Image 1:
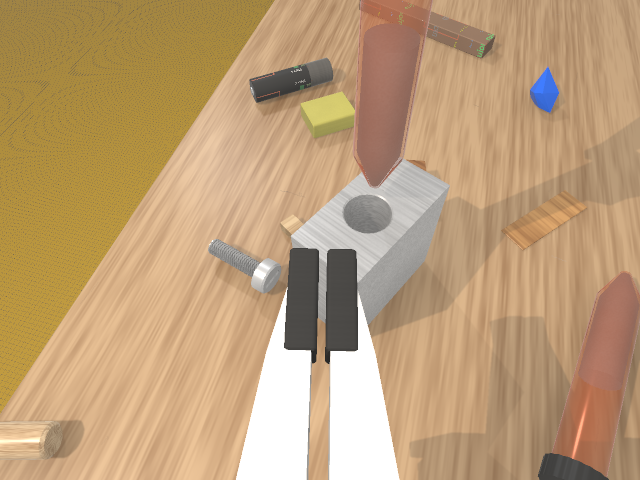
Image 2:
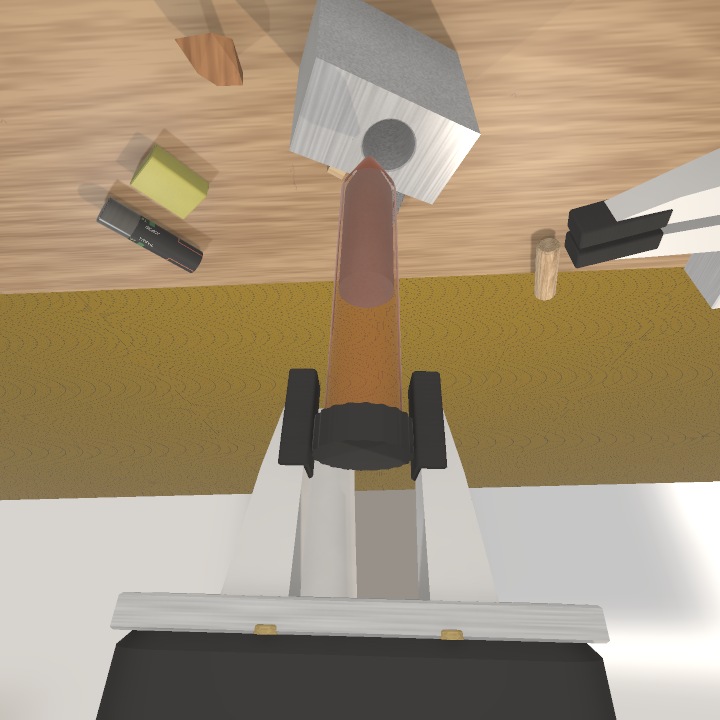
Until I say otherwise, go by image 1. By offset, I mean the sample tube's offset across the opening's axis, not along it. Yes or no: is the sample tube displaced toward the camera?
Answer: No

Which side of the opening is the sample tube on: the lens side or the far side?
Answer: the far side

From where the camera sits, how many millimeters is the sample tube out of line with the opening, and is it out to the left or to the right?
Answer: 2 mm, to the right

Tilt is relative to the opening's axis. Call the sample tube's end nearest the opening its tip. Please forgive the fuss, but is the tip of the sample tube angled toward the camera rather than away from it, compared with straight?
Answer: Yes

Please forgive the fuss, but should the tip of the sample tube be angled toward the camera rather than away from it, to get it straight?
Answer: No
